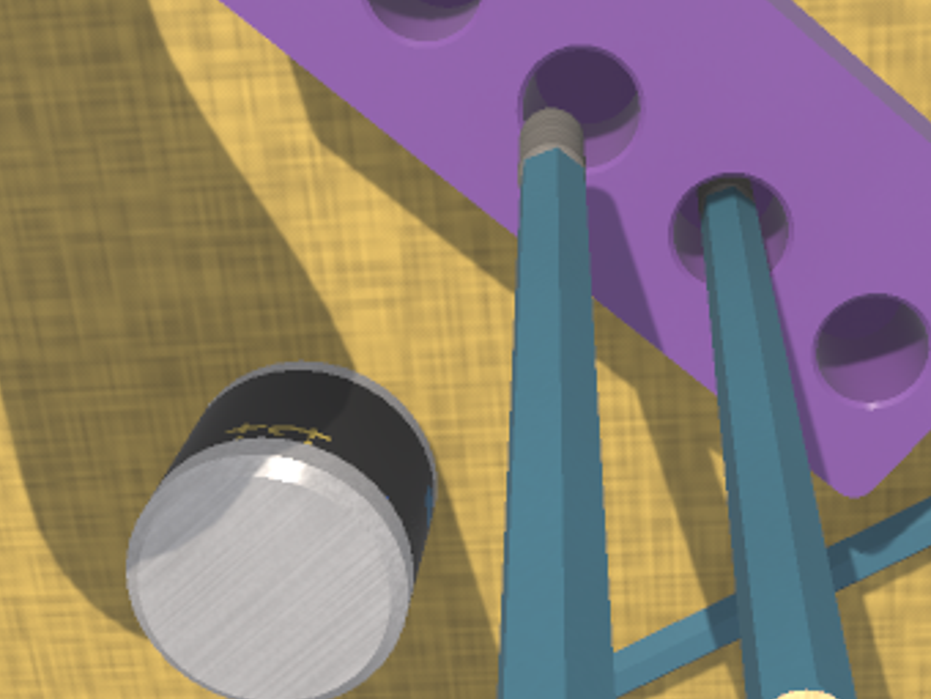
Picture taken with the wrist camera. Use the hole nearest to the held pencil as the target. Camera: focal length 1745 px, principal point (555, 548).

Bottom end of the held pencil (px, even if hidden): (551, 138)
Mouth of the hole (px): (581, 111)
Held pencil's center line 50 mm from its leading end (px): (552, 310)
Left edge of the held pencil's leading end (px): (528, 138)
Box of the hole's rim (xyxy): [522, 50, 640, 169]
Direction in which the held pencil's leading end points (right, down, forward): [0.00, -0.49, 0.87]
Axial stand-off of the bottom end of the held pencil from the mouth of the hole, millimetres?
Unclear from nearly end-on: roughly 0 to 20 mm. A look from the side would settle it.
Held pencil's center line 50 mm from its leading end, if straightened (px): (521, 275)
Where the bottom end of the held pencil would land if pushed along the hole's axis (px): (557, 112)
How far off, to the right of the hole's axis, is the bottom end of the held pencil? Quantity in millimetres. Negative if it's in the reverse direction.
-3
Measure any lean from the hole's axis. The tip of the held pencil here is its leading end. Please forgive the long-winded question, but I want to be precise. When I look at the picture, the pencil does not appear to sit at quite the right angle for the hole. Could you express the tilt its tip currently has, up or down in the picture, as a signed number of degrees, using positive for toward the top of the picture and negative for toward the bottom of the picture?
+3°
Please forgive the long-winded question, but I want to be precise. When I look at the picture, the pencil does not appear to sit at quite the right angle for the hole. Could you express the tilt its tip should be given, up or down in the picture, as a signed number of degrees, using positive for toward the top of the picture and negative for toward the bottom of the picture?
-3°
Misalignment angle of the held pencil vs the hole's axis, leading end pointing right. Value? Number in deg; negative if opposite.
-3
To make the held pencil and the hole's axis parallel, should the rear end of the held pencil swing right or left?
Left
